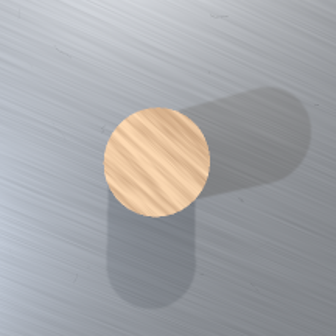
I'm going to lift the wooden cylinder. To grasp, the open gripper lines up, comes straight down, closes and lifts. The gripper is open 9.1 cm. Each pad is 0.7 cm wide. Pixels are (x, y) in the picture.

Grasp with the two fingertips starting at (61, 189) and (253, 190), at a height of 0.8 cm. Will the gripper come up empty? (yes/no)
no
